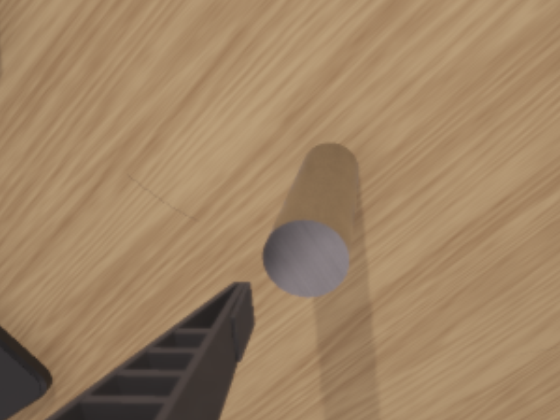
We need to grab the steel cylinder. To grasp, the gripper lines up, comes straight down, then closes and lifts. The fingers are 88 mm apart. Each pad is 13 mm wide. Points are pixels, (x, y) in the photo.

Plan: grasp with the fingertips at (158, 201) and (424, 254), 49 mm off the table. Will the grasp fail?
No.
